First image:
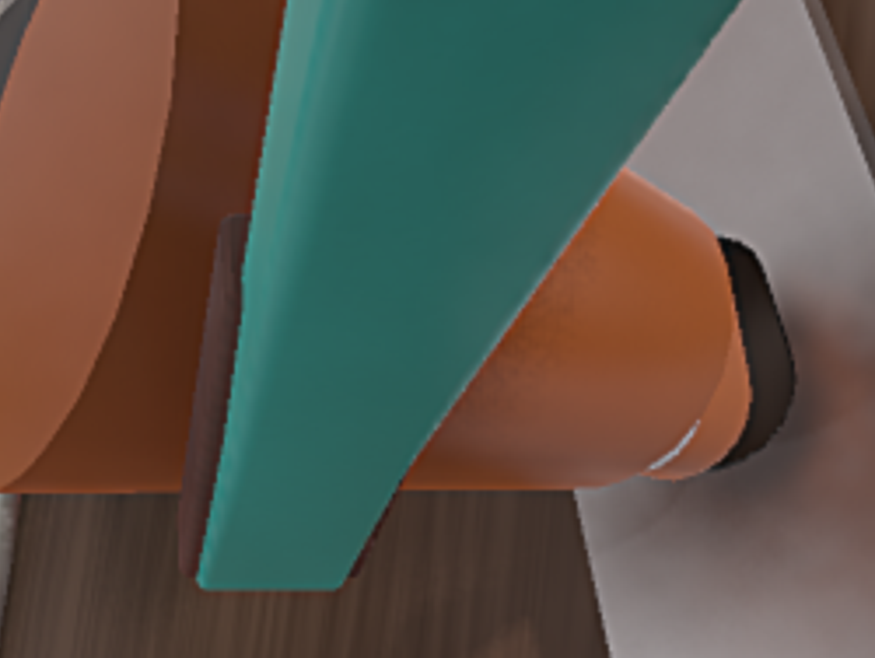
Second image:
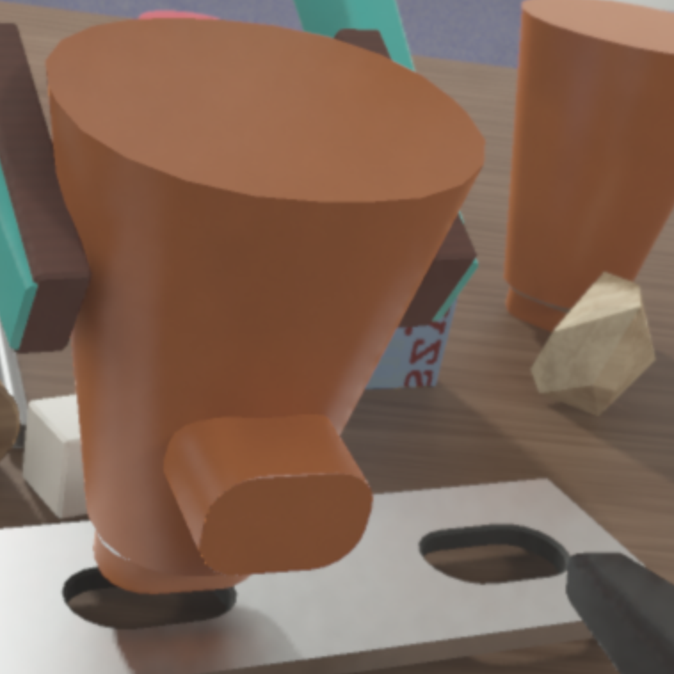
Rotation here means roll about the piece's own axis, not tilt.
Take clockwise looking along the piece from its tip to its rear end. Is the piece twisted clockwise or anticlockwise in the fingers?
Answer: anticlockwise
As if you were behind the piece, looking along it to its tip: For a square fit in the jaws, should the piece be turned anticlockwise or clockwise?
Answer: anticlockwise
